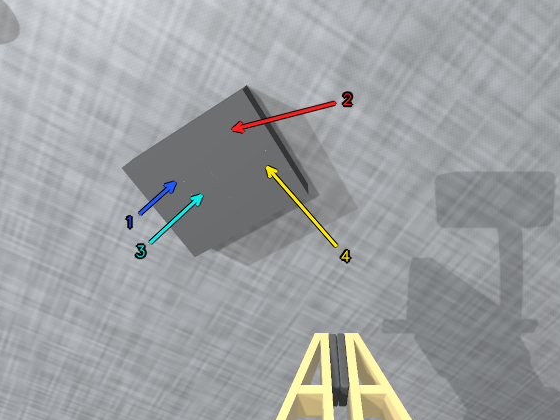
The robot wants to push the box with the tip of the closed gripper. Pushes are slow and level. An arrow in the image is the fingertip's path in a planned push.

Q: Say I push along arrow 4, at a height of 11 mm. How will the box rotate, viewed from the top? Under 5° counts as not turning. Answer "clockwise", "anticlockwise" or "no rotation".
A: anticlockwise
